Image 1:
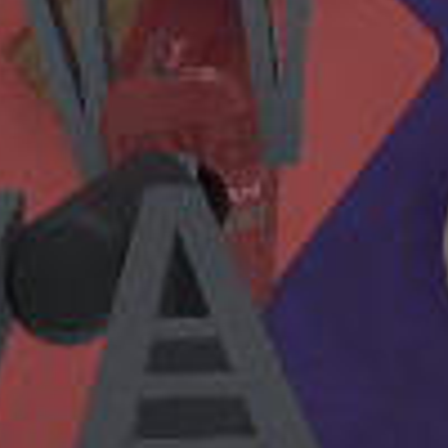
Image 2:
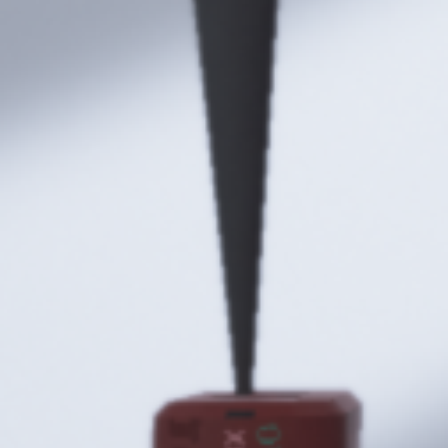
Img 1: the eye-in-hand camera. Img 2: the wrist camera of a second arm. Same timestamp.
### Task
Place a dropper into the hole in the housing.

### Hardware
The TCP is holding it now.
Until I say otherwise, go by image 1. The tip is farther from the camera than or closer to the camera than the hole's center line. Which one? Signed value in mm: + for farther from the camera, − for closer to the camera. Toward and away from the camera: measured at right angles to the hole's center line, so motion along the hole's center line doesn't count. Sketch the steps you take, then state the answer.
Image 1: tip at (189, 161), hole at (188, 204)
Image 2: tip at (244, 393), hole at (260, 395)
Let g be the gap along the axis, d the offset away from image 1's camera, and s the offset to the right in image 1
s ≈ -0.9 mm
In image 1 it looks -4.9 mm out along the axis: 0.35 g + 0.94 d = -4.9
In image 2 it looks 0.2 mm out along the axis: 1.0 g + 0.03 d + 0.02 s = 0.2
Solving: g = 0.4 mm, d = -5.4 mm
Answer: -5.4

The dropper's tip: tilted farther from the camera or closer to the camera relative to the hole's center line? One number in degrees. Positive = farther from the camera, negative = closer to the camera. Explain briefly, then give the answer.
Tip at (189, 161)
50 mm back along its center line: (142, 205)
If it were straight, that would be at (154, 337)
The difference has a component of 120.8 px closer to the camera
At about 10.18 px/mm, that's 120.8 / 10.18 = 11.9 mm
Its back end leans asin(11.9 / 50) = 14° that way, so its tip points farther from the camera
Answer: +14
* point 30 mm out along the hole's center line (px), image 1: (169, 306)
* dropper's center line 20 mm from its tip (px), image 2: (240, 193)
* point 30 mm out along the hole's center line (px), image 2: (266, 106)
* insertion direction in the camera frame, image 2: [0.01, 0.96, -0.26]
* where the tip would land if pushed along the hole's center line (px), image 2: (244, 397)
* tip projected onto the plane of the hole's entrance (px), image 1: (189, 160)

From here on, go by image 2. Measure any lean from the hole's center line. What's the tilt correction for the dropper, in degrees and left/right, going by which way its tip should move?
2° left

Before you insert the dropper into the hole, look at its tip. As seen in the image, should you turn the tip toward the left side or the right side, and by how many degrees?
The left side, 2 degrees

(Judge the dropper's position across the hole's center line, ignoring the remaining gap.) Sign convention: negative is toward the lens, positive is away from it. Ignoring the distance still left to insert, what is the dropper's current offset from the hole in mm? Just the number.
-5.2
